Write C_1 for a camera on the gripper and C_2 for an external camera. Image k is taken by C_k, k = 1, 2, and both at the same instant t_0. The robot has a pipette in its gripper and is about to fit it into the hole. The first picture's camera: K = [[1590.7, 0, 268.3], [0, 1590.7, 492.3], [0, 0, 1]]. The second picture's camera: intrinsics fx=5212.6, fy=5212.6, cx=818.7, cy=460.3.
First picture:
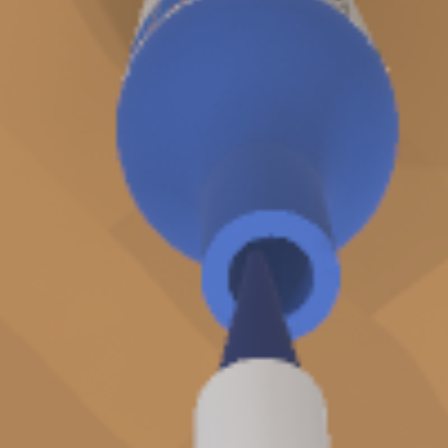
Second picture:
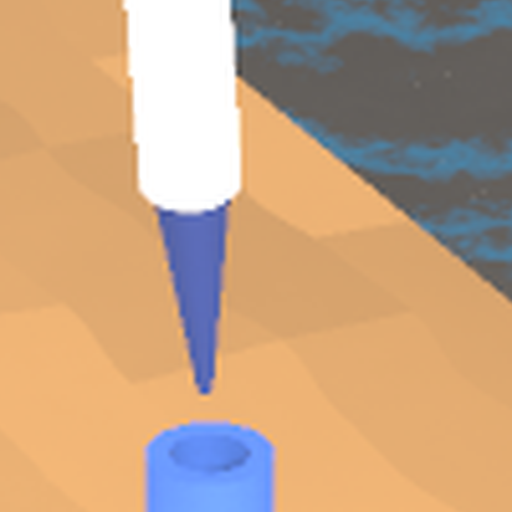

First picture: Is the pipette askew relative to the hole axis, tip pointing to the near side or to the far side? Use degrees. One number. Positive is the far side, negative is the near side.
-9

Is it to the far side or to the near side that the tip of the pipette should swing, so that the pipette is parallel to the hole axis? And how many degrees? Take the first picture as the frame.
far side, 9 degrees

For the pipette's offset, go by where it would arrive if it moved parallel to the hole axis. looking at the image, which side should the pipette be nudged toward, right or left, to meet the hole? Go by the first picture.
right

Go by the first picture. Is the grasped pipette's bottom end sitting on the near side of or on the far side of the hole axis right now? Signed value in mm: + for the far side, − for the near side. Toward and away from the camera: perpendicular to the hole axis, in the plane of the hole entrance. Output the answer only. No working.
-5

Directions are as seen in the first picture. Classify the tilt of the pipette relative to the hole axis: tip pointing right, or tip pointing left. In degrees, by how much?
right, 1 degree
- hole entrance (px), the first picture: (270, 278)
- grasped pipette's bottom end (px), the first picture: (256, 257)
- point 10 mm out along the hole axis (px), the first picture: (273, 306)
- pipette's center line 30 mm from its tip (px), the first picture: (260, 400)
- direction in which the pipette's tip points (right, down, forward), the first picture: [-0.02, -0.58, 0.81]
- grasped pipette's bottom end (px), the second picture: (205, 389)
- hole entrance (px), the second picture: (209, 453)
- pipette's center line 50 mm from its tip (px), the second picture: (182, 62)
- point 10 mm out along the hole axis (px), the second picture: (209, 383)
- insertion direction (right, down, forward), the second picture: [-0.05, 0.87, 0.49]
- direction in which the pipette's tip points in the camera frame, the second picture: [-0.02, 0.78, 0.62]
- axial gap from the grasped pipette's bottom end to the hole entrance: 7 mm
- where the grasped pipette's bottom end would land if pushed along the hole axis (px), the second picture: (205, 434)
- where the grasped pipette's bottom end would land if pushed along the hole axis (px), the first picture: (255, 240)

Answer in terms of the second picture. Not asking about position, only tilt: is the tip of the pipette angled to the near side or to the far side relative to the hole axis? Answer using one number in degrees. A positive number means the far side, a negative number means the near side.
9

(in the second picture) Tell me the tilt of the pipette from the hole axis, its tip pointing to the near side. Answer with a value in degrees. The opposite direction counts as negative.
-9
